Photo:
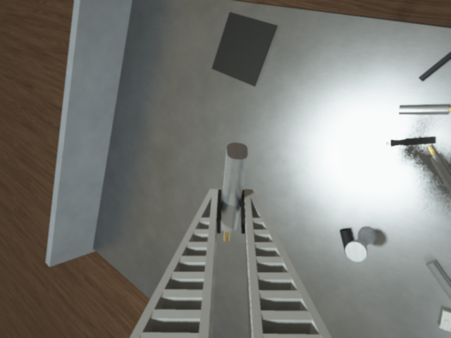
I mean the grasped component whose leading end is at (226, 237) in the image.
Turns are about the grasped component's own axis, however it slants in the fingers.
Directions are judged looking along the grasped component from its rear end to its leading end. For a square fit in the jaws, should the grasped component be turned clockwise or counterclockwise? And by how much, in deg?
0°
